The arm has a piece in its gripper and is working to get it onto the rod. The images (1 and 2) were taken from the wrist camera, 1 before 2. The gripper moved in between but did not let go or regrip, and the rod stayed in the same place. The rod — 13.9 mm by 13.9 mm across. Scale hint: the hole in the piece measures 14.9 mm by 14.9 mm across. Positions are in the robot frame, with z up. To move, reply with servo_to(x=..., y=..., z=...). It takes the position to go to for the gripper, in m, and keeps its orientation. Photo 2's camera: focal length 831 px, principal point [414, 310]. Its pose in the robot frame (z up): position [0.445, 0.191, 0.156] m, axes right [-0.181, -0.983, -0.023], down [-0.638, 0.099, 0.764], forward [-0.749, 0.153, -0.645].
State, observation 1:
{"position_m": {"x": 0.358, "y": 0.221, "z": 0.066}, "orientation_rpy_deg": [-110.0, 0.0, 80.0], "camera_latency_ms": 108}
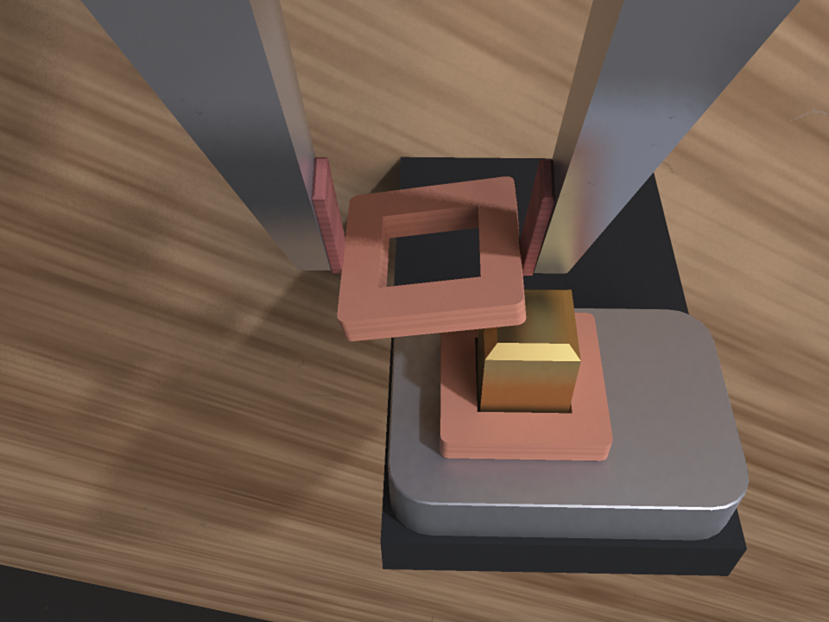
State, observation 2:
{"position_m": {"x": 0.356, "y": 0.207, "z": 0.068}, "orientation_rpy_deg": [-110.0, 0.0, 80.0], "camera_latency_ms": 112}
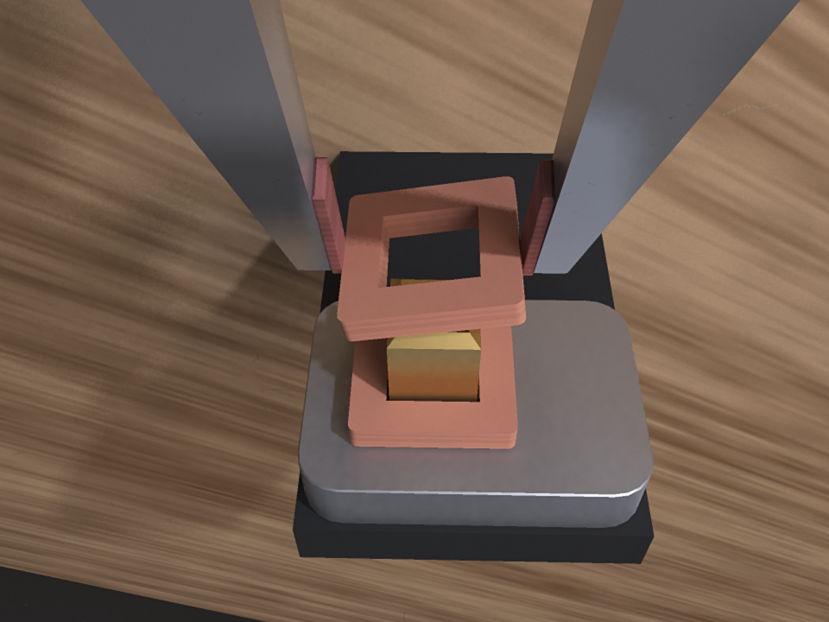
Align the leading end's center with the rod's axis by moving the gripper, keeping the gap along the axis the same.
servo_to(x=0.356, y=0.207, z=0.074)
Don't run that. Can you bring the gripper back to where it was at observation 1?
servo_to(x=0.358, y=0.221, z=0.066)
